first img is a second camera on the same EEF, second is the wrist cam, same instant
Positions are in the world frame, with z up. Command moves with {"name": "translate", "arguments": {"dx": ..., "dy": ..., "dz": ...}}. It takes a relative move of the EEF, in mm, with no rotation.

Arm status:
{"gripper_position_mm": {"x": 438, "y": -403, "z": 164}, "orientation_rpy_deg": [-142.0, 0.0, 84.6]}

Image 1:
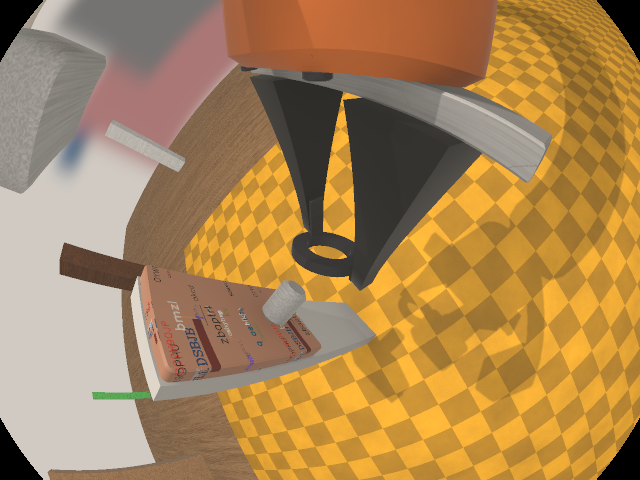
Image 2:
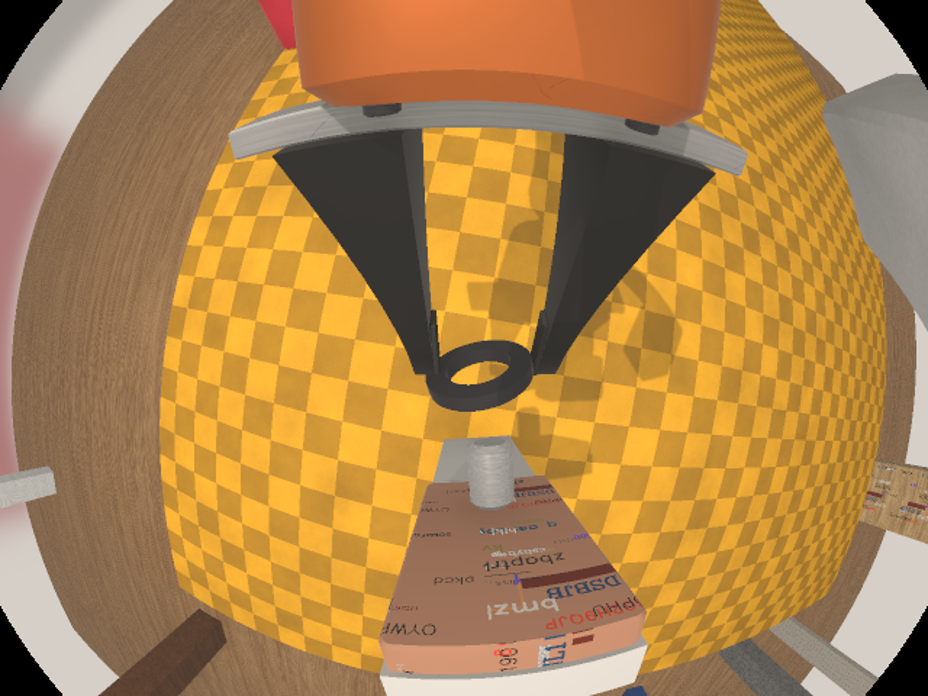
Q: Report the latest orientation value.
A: [-142.0, 0.0, 84.6]

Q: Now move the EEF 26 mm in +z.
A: {"name": "translate", "arguments": {"dx": 0, "dy": 0, "dz": 26}}
